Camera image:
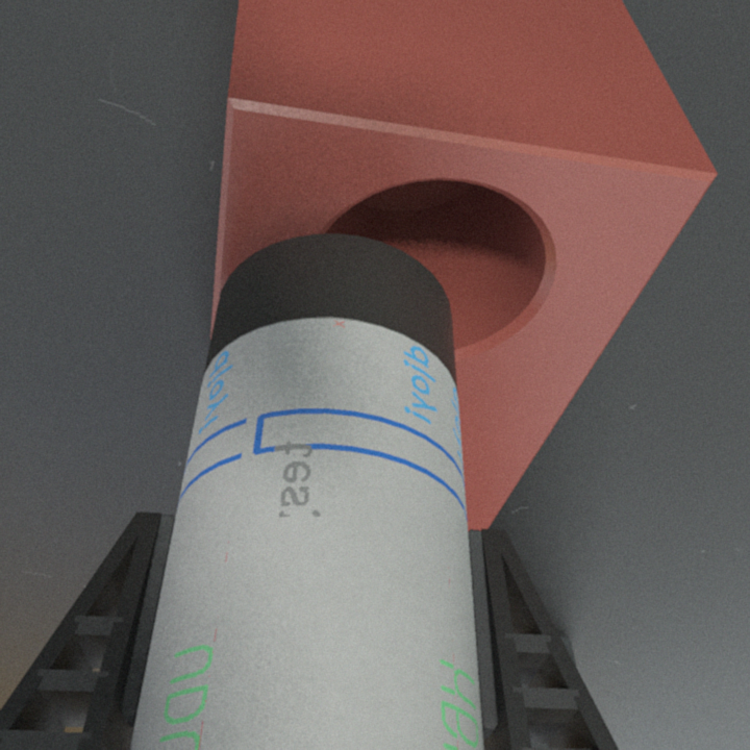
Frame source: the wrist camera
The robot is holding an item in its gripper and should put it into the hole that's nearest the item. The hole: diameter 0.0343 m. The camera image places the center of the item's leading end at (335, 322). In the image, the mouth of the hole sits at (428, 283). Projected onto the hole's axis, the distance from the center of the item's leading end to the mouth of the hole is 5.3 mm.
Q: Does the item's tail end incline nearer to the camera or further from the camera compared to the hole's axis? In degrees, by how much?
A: 1° nearer

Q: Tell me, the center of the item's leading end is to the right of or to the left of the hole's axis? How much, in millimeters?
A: 14 mm left

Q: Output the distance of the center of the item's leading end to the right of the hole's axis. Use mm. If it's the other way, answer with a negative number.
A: -14

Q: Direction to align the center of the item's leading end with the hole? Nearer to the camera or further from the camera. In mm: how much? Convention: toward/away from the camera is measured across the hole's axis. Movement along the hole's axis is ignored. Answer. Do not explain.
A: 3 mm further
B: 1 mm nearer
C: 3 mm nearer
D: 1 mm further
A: B

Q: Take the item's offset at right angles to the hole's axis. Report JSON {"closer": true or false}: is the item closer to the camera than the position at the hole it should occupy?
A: {"closer": false}

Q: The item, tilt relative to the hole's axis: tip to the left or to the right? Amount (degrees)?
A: 4° right

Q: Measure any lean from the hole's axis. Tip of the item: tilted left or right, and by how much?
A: Right by 4°

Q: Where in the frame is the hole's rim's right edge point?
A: (546, 272)

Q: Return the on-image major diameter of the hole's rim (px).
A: 238

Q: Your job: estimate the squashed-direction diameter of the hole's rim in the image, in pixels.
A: 172

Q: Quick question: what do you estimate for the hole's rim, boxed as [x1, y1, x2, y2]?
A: [310, 186, 547, 360]

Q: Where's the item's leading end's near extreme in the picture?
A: (321, 231)

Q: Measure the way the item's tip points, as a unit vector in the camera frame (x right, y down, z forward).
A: [0.01, -0.77, 0.64]

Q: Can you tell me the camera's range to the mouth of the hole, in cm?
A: 11.4 cm

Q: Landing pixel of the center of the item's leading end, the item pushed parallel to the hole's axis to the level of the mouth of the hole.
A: (334, 295)

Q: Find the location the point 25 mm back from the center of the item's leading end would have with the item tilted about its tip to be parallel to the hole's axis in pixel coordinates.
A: (340, 472)
